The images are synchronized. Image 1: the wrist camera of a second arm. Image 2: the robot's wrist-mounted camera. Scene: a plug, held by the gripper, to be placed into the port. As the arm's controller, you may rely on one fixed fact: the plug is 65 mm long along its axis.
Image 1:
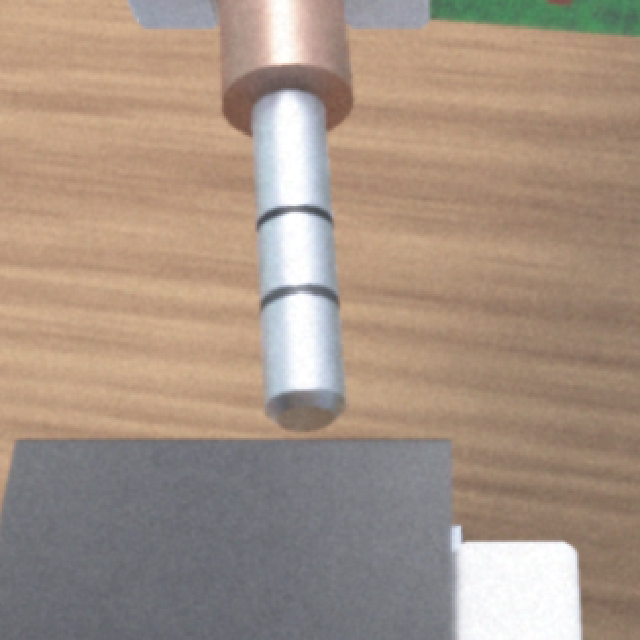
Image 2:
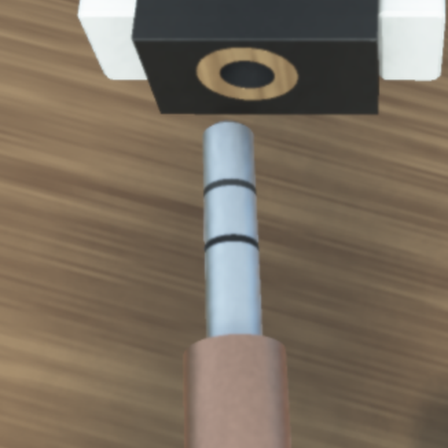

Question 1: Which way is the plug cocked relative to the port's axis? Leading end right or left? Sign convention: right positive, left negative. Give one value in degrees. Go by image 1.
7
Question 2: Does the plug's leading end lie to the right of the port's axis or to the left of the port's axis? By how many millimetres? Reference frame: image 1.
2.3 mm right
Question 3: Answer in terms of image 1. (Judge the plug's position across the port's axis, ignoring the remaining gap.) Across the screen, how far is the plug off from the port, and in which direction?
2.3 mm to the right
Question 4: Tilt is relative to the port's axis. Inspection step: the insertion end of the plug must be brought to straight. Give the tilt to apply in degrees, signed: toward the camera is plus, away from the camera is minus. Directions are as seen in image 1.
5°
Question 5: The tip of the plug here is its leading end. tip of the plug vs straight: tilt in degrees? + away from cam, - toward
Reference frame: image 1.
+5°
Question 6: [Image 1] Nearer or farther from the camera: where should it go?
nearer
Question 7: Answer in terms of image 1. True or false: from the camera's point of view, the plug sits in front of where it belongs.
False
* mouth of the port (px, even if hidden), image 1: (269, 497)
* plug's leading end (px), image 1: (306, 419)
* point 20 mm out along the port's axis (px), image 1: (288, 272)
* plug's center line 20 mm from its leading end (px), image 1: (293, 199)
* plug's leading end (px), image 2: (227, 130)
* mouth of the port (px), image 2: (247, 74)
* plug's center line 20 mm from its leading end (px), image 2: (232, 273)
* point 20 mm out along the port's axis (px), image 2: (237, 219)
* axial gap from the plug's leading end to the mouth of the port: 7.3 mm
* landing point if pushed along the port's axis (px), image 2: (231, 80)
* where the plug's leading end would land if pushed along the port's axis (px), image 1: (300, 506)
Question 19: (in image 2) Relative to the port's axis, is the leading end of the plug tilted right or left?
left
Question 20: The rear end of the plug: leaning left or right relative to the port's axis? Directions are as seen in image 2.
right
